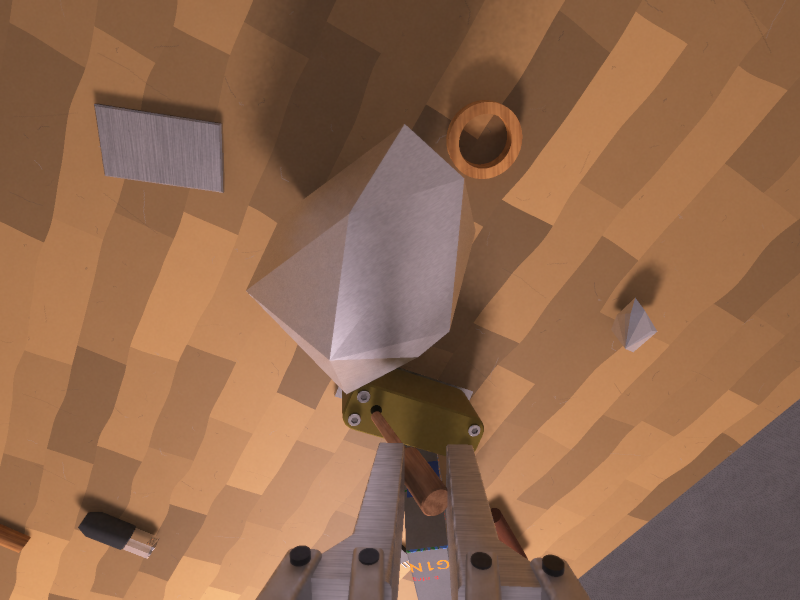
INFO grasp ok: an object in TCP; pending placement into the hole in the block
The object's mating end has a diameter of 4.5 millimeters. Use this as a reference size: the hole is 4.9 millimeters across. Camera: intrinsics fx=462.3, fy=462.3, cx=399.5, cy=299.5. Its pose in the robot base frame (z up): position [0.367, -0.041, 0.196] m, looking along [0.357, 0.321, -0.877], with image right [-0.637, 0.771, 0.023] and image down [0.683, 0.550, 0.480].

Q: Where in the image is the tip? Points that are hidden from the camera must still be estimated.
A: [375, 415]
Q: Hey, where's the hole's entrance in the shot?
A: [376, 410]
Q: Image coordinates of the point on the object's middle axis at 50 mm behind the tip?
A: [429, 492]
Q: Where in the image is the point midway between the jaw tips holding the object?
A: [425, 476]
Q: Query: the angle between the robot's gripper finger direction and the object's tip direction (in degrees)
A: 27°
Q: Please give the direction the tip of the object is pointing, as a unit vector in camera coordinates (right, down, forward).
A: [-0.39, -0.27, 0.88]
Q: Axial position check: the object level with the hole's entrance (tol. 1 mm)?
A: yes
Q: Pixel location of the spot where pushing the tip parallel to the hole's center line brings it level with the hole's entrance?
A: [375, 415]
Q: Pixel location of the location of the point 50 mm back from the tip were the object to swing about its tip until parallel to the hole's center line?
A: [388, 491]
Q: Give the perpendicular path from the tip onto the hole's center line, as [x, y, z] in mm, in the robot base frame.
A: [-1.7, -1.1, -0.6]
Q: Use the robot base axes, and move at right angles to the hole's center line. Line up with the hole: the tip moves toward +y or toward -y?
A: -y
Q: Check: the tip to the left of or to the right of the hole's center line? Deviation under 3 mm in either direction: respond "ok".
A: ok
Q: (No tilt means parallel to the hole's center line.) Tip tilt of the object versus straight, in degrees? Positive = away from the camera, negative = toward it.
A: -6°
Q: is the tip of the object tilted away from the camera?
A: no
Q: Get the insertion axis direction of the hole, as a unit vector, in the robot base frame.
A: [0.27, 0.08, -0.96]
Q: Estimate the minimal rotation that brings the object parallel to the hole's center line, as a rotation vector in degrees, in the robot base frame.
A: [14, 7, 4]
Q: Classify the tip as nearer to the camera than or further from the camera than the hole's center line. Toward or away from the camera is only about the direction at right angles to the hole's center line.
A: further
